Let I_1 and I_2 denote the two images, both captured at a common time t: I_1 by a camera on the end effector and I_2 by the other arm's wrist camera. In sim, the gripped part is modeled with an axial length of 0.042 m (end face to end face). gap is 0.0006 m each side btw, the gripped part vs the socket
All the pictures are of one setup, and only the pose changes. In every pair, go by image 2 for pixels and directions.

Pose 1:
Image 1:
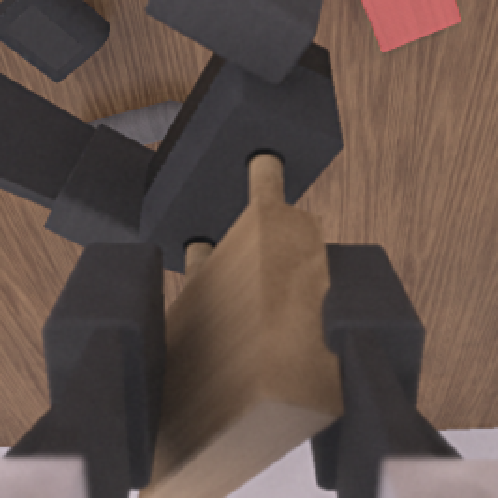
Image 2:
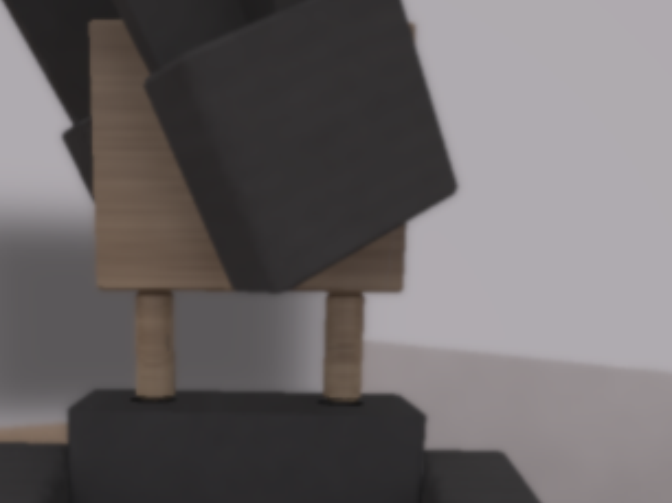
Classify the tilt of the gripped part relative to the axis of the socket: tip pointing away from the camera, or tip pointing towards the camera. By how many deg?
0°

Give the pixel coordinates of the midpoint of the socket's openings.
[246, 401]

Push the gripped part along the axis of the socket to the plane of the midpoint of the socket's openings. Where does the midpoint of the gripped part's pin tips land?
[248, 400]

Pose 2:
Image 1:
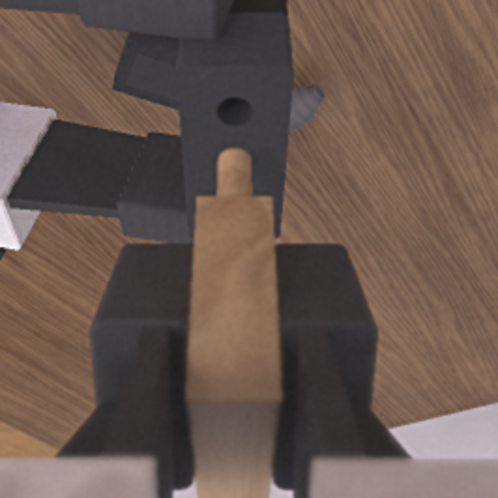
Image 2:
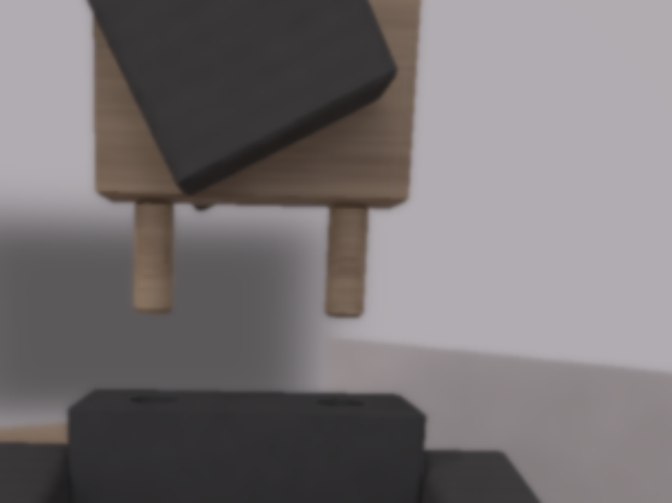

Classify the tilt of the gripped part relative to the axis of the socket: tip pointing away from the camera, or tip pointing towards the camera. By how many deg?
0°

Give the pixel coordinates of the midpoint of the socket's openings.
[246, 401]

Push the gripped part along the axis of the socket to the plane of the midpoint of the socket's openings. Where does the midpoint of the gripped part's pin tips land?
[247, 401]

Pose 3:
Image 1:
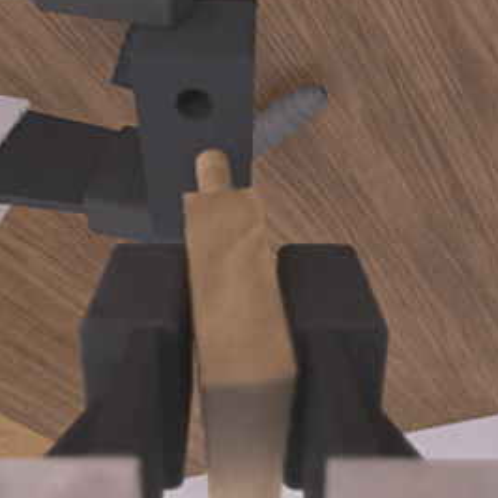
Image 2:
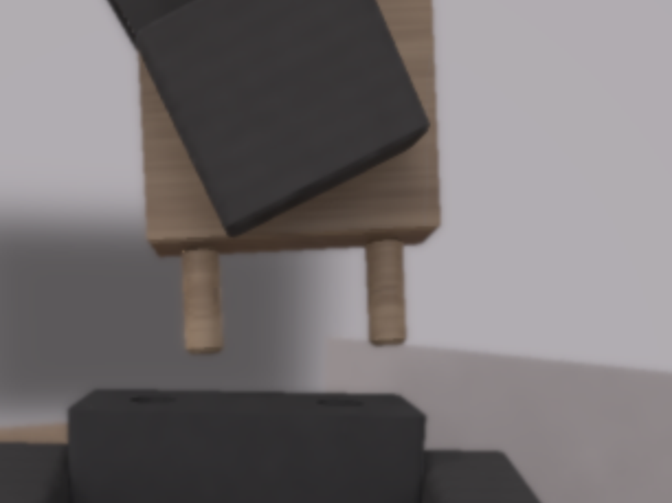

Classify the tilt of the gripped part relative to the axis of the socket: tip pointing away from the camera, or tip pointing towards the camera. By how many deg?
Towards, 9°

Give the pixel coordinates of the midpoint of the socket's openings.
[246, 401]

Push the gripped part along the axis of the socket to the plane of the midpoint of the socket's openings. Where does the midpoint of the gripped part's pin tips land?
[294, 398]
